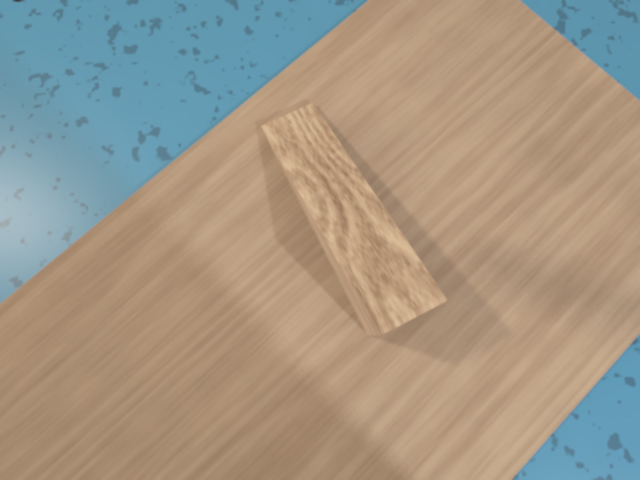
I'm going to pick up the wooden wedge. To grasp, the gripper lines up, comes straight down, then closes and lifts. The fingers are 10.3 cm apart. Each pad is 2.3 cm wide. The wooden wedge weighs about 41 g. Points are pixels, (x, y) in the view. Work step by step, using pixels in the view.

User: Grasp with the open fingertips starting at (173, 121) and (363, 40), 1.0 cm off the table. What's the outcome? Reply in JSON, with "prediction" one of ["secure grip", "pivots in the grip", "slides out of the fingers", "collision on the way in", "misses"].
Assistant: Way in: clear.
Between the pads: nothing. They close 2.6 cm to the side of it.
Answer: {"prediction": "misses"}
